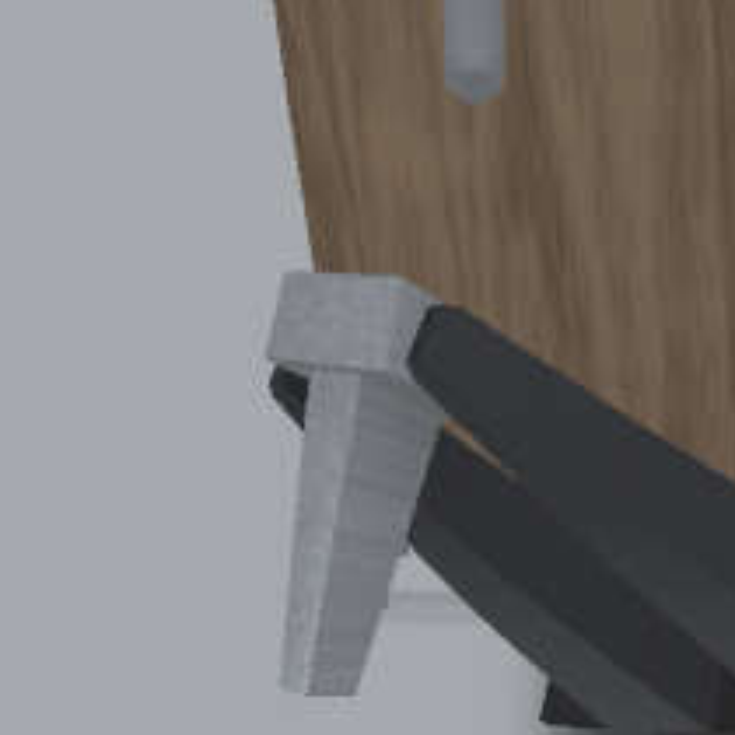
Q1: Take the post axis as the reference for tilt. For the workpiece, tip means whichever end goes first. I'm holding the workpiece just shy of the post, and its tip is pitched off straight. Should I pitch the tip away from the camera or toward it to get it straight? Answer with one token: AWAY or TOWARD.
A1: TOWARD
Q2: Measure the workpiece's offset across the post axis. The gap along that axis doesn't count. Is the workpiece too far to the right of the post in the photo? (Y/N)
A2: N
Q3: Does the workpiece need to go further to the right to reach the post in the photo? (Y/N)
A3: Y
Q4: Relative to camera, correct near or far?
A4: Far
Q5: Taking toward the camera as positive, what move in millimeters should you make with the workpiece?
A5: -3 mm
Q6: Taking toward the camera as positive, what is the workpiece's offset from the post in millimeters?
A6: 3 mm
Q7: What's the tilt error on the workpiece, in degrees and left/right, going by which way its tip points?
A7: 11.6° right
